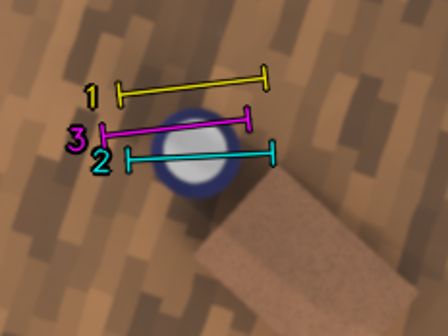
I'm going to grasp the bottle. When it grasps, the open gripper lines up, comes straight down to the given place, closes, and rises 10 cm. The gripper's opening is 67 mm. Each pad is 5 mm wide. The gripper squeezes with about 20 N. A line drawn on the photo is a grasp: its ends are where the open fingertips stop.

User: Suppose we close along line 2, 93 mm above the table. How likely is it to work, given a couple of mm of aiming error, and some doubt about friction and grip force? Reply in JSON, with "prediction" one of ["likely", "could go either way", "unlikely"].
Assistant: {"prediction": "likely"}
